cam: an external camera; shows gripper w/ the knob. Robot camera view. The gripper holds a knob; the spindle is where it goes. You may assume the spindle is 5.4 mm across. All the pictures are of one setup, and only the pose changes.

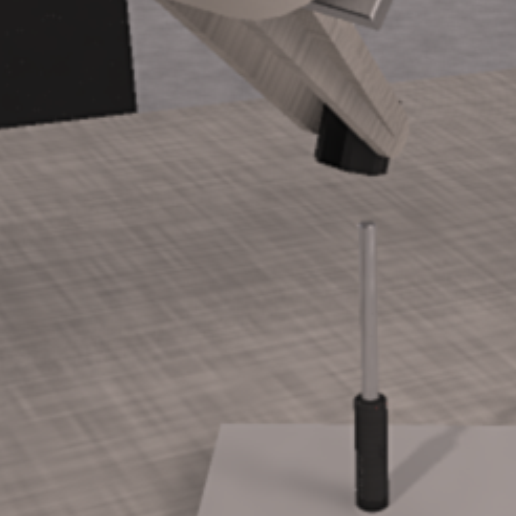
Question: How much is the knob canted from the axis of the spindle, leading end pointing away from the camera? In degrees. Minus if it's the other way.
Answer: -10
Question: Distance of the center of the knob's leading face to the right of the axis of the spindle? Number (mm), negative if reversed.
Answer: -5
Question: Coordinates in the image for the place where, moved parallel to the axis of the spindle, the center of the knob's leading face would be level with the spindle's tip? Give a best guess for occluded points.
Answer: (351, 234)
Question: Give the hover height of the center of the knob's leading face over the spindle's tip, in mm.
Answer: 21

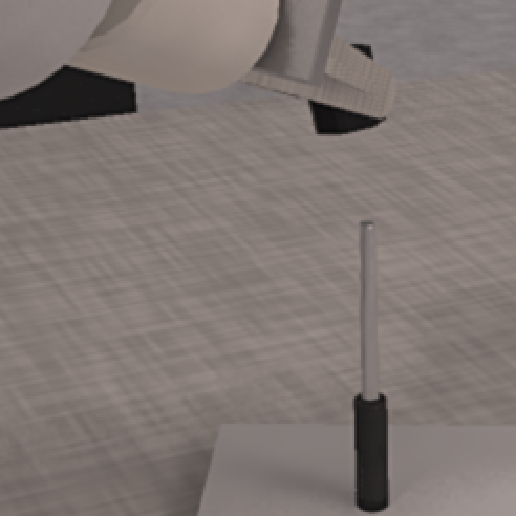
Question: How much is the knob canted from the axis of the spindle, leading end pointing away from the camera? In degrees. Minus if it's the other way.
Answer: -6
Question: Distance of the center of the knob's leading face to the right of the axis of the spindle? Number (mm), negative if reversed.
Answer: -4
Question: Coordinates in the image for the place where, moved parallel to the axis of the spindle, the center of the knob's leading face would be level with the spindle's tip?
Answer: (352, 220)
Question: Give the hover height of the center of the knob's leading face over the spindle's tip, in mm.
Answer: 30

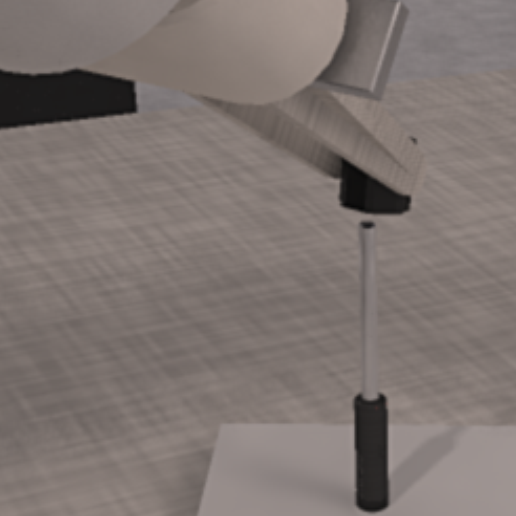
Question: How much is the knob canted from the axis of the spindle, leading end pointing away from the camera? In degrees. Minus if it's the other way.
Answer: -8
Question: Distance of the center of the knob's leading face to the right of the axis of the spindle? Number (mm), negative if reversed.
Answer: 2
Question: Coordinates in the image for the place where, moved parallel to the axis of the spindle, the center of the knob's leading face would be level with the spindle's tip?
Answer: (373, 222)
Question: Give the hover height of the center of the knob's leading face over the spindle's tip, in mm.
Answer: 5

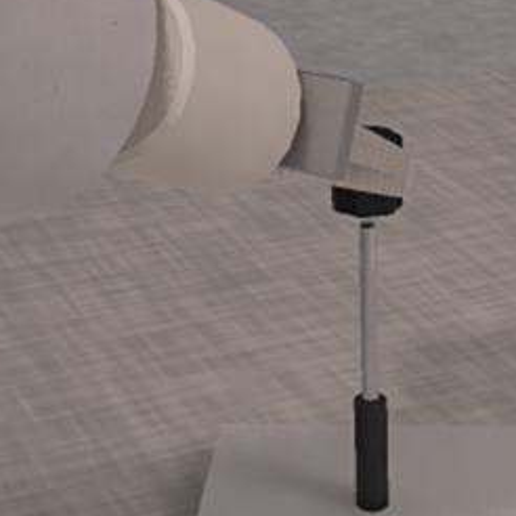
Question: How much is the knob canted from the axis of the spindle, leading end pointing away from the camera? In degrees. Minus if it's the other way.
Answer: 0
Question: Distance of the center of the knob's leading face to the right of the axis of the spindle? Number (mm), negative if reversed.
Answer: 0
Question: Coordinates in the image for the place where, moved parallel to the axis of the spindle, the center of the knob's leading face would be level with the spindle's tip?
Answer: (366, 223)
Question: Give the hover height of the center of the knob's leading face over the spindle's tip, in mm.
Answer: 6

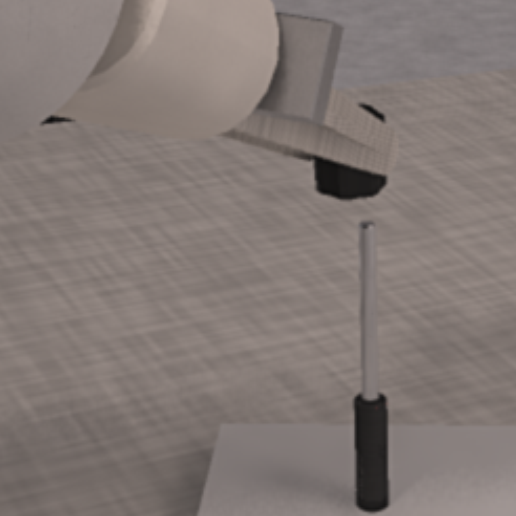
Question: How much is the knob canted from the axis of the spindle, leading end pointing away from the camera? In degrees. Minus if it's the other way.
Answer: 5
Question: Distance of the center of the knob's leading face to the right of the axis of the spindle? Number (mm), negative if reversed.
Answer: -5
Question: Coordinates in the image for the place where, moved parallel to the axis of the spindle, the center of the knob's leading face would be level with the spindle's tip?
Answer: (351, 225)
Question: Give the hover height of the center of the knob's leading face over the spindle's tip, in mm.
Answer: 13

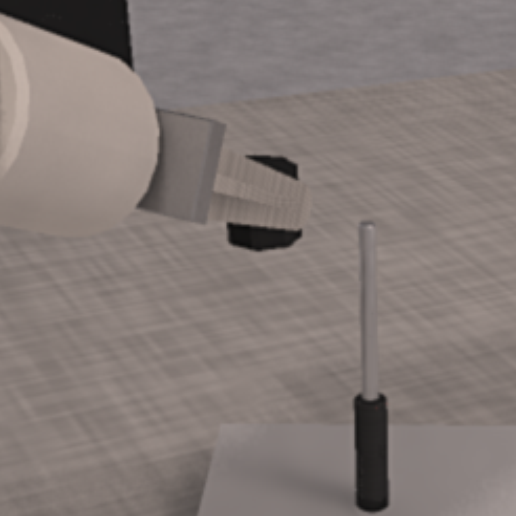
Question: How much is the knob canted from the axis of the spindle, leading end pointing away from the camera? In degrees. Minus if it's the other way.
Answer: 0
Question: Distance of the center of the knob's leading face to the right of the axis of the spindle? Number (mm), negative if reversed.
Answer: -30
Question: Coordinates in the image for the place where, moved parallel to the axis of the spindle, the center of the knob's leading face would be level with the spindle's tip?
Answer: (264, 241)
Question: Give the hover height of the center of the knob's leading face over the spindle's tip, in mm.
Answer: 1

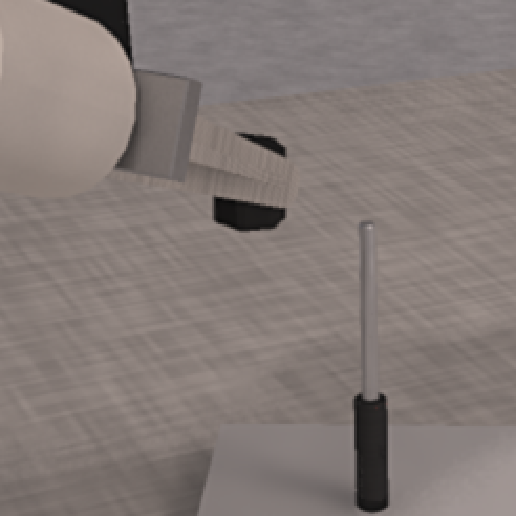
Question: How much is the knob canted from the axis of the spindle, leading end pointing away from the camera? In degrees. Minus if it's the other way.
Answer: 4
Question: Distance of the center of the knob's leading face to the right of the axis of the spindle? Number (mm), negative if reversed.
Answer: -34
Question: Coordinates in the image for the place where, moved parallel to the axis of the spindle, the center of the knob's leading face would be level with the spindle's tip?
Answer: (250, 229)
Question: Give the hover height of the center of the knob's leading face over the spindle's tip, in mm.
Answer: 4

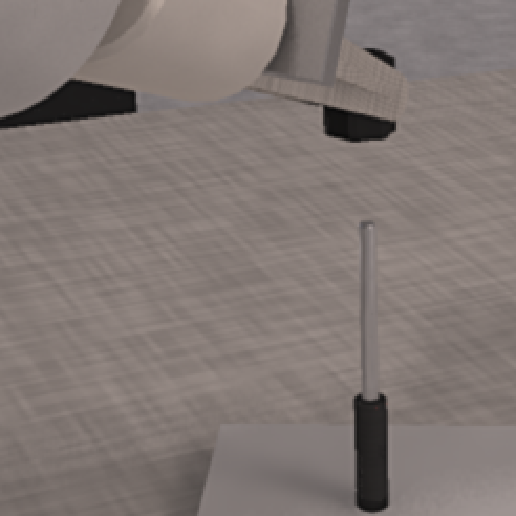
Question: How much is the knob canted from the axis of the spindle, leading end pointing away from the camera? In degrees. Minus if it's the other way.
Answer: 1
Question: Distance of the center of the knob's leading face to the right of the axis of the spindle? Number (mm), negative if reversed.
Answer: -2
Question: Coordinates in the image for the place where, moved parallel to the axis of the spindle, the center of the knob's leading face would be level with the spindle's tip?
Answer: (361, 223)
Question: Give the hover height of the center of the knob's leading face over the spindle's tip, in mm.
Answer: 29
